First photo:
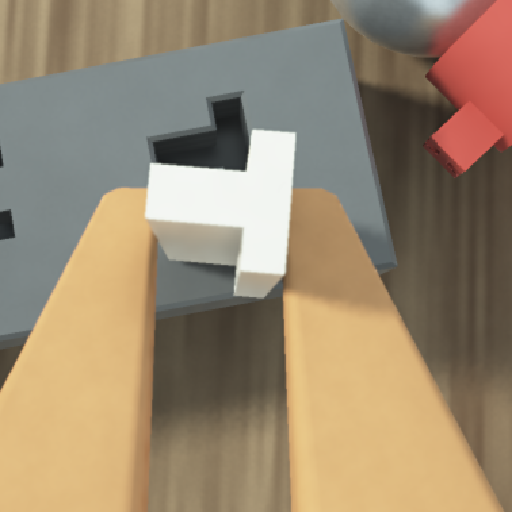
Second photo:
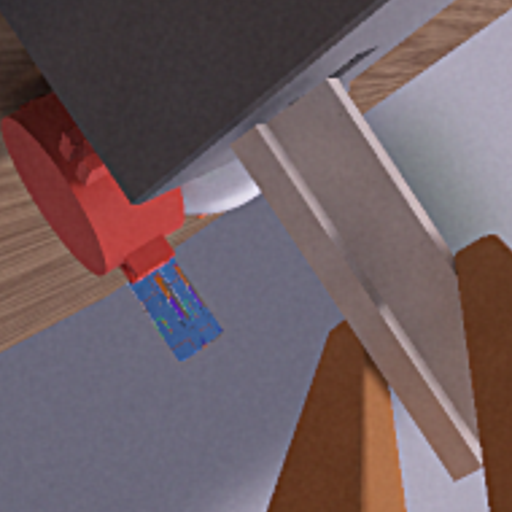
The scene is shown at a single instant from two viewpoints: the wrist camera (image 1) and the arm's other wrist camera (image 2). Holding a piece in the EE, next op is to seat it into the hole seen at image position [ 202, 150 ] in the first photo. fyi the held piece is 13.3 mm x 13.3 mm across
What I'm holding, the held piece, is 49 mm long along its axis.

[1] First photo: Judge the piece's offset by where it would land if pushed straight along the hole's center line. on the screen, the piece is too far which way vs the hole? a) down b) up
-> a

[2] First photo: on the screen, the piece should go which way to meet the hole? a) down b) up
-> b

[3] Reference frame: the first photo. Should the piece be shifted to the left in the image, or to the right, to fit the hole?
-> It should be shifted to the left.

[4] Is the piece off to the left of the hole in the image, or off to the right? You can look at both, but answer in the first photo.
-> It's off to the right.

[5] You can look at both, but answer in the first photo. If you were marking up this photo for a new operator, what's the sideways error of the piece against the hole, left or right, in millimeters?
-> Right, 2 mm

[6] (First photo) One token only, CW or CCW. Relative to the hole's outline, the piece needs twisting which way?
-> CCW
